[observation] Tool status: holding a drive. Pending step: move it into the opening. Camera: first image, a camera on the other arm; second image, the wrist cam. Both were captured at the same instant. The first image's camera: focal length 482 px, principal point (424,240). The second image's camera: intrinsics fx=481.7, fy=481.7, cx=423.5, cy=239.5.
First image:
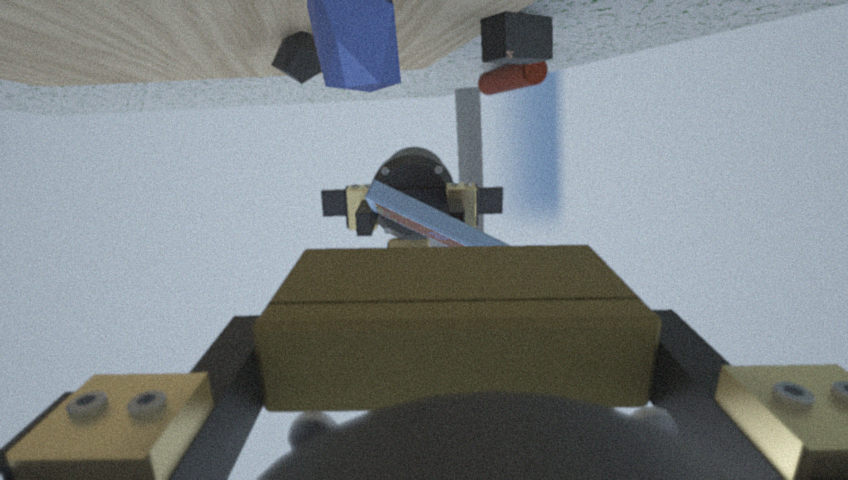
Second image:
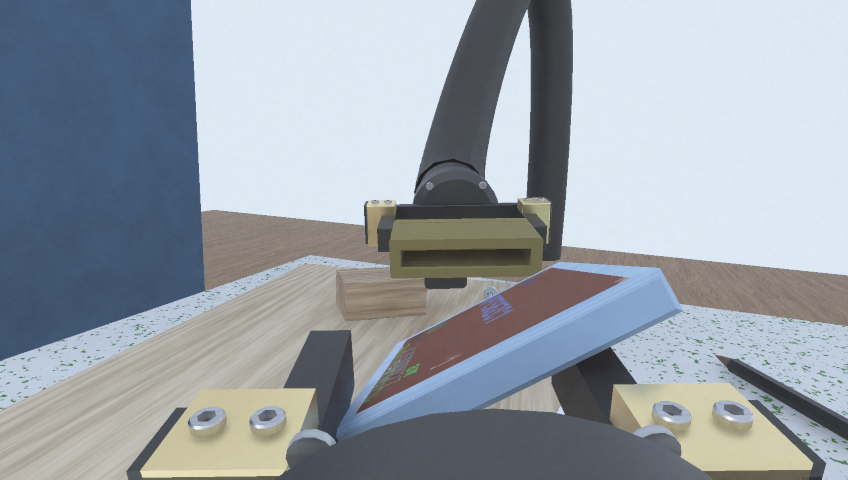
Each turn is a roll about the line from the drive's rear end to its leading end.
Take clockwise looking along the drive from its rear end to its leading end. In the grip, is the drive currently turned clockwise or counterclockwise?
counterclockwise

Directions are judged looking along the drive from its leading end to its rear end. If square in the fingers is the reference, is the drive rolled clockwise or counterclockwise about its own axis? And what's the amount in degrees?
26 degrees clockwise

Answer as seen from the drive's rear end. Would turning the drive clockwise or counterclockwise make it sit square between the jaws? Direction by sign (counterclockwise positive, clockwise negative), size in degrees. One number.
-26

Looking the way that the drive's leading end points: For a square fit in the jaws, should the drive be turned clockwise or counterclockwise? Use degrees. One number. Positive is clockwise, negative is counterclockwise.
26
